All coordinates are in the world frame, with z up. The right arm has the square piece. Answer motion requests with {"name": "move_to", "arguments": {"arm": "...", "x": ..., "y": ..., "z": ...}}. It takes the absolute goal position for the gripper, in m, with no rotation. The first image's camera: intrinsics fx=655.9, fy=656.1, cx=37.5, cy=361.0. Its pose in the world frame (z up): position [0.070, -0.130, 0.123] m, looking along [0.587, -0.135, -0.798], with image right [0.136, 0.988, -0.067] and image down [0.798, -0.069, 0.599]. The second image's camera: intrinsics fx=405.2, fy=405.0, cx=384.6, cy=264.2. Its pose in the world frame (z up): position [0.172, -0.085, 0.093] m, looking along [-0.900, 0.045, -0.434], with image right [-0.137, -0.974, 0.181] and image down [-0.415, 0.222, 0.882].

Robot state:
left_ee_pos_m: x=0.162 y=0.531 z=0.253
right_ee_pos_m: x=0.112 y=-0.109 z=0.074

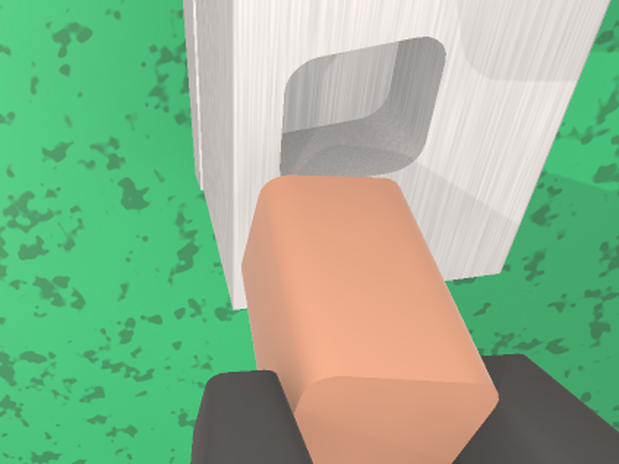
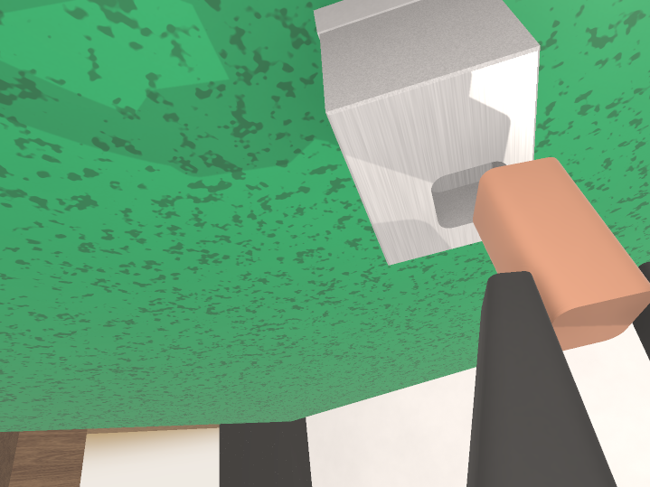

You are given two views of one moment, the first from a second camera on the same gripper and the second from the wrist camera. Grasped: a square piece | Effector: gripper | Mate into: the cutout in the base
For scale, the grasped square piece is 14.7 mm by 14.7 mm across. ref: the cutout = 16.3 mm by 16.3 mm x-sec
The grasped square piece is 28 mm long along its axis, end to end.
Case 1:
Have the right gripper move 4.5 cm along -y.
{"name": "move_to", "arguments": {"arm": "right", "x": 0.112, "y": -0.154, "z": 0.074}}

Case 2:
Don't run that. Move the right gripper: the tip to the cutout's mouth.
{"name": "move_to", "arguments": {"arm": "right", "x": 0.102, "y": -0.104, "z": 0.066}}
